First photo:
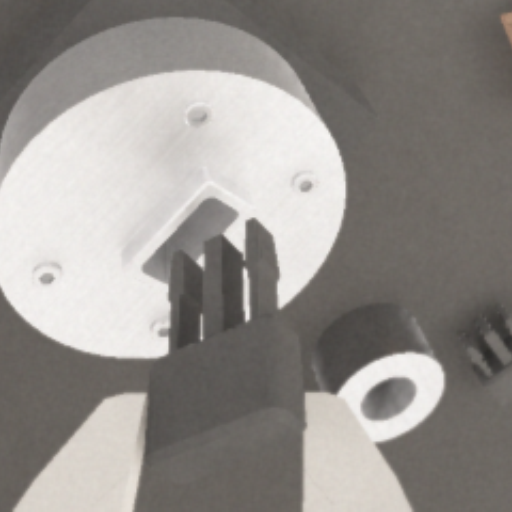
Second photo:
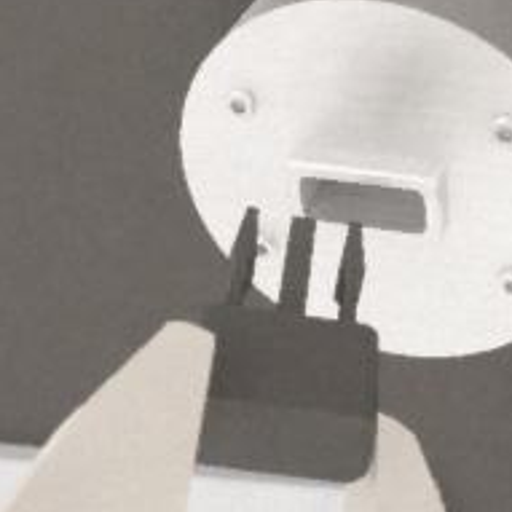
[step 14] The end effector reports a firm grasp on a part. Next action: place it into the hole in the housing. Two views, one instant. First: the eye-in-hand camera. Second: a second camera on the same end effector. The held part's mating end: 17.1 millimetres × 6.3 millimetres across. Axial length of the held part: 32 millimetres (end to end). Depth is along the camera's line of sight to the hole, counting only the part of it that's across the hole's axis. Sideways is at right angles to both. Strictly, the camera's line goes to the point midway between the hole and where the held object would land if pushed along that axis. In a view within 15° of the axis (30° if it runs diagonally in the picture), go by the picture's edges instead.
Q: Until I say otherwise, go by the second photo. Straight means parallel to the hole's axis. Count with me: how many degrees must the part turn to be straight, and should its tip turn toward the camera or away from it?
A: 8 degrees, toward the camera.
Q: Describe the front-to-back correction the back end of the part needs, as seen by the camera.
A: Leaning away from the camera
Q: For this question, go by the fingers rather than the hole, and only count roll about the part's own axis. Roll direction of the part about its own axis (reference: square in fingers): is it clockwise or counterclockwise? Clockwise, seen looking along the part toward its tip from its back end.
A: Counterclockwise
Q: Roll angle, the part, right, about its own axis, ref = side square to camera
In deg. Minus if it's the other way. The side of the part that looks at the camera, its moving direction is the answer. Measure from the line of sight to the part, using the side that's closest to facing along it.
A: 1
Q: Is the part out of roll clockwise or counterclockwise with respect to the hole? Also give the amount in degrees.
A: 14° clockwise
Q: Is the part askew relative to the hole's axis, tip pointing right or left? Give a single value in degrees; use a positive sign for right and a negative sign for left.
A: -14
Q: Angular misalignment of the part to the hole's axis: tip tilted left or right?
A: Left
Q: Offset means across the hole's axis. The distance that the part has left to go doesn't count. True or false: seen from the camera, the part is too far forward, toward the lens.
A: False
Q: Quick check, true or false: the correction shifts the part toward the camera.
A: True
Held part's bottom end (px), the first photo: (223,245)
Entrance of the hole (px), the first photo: (190,241)
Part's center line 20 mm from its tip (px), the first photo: (224,364)
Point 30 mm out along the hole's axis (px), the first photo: (222,389)
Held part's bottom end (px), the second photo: (301,233)
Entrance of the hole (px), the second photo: (361,205)
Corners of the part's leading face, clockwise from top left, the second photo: (246,206), (362,222), (354,260), (241,244)
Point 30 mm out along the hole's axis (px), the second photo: (279,386)
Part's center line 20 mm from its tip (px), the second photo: (284,355)
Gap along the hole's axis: 7 mm
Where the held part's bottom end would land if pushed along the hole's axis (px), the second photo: (319,198)
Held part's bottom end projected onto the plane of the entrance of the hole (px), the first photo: (215,216)
